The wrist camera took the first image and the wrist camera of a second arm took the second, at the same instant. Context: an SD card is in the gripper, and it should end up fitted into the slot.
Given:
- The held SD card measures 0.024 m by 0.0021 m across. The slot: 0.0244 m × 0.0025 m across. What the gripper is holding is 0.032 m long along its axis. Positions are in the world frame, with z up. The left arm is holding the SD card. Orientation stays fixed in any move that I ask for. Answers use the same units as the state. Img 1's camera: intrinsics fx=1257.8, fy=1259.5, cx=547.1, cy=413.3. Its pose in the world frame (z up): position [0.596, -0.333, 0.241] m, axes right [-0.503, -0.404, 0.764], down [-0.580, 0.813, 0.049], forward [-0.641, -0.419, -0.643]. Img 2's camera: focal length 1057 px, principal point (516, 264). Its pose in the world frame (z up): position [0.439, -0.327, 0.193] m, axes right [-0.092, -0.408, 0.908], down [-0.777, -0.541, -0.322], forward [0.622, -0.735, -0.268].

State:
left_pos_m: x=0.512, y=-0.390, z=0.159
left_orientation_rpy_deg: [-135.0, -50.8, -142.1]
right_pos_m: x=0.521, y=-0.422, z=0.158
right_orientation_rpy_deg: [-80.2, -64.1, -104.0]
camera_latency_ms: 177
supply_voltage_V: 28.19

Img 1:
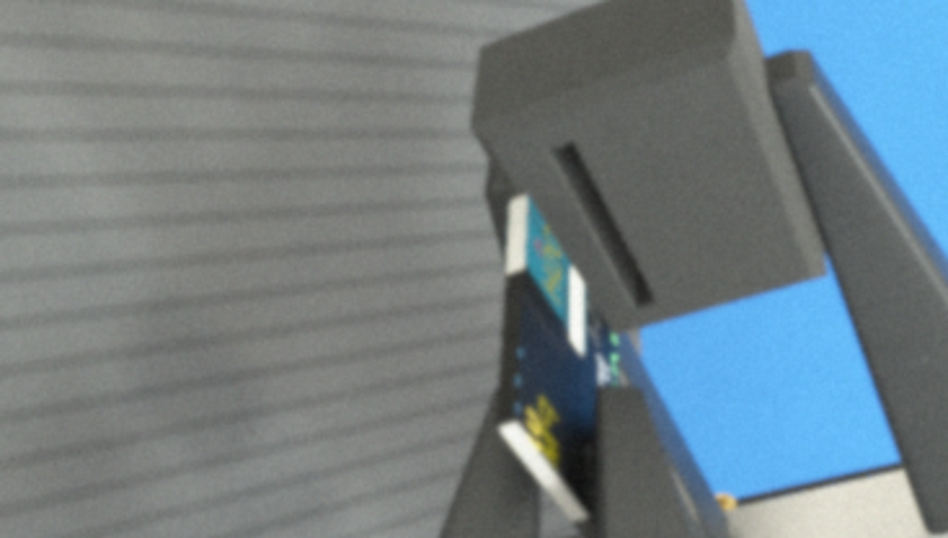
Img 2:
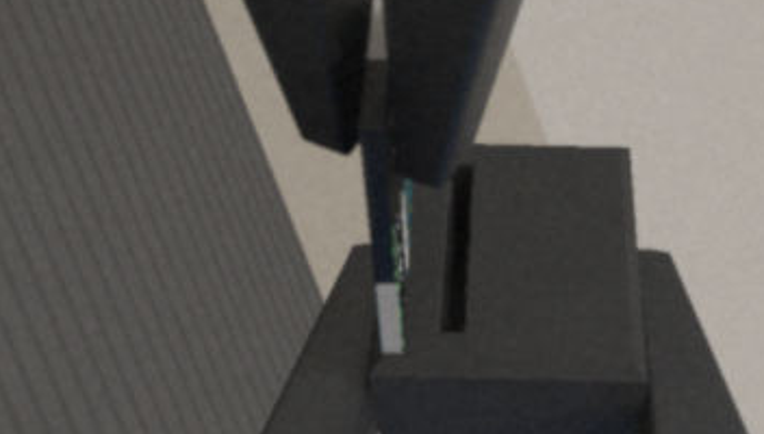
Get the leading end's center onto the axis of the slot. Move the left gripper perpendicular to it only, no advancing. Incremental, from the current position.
x=0.003, y=-0.003, z=0.006

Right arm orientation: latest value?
[-80.2, -64.1, -104.0]

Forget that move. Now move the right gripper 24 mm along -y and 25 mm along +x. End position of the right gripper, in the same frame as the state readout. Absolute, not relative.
x=0.546, y=-0.446, z=0.158
